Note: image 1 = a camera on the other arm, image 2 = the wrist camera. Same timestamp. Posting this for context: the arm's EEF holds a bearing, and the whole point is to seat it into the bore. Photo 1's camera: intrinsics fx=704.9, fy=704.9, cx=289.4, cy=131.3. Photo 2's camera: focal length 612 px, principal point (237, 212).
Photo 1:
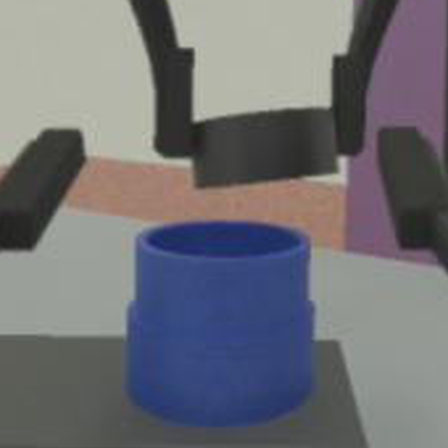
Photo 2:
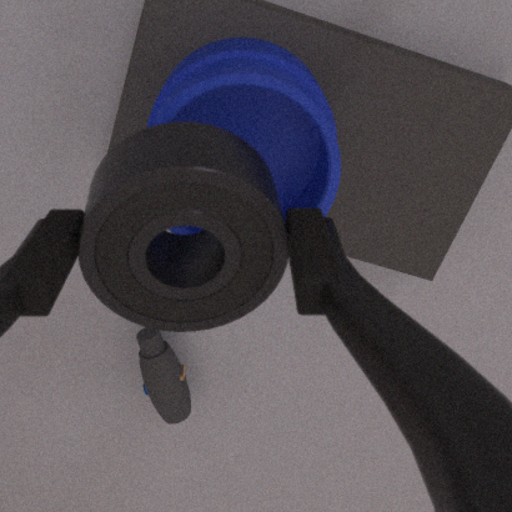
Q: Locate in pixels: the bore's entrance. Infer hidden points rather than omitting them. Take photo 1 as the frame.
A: (224, 237)
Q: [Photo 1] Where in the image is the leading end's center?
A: (267, 181)
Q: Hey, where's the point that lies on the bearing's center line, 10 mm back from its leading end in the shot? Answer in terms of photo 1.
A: (263, 147)
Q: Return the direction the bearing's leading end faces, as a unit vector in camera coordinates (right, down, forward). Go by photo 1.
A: [0.11, 0.99, -0.06]
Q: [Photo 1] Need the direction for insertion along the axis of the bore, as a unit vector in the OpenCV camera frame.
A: [-0.03, 1.00, 0.08]
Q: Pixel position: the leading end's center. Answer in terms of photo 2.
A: (184, 206)
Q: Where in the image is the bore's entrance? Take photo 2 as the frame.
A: (241, 172)
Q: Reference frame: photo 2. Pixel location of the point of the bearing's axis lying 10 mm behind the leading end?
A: (184, 232)
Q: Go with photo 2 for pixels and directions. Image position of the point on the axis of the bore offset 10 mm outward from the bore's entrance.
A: (242, 187)
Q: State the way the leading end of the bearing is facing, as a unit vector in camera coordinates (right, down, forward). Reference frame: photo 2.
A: [-0.08, -0.57, 0.82]
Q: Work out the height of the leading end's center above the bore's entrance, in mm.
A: 15
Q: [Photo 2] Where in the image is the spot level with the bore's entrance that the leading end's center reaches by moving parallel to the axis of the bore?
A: (189, 181)
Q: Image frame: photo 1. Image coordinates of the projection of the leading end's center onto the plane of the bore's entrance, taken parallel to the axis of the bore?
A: (265, 233)
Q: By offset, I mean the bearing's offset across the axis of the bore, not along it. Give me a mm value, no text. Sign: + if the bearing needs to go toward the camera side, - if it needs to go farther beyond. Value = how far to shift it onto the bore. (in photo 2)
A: 4
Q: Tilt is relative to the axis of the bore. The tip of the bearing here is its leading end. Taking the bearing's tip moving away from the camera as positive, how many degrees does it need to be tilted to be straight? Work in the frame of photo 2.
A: 9.8°
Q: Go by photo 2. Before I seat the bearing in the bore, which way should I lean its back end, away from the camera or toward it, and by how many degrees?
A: Toward the camera, by 9.8 degrees.
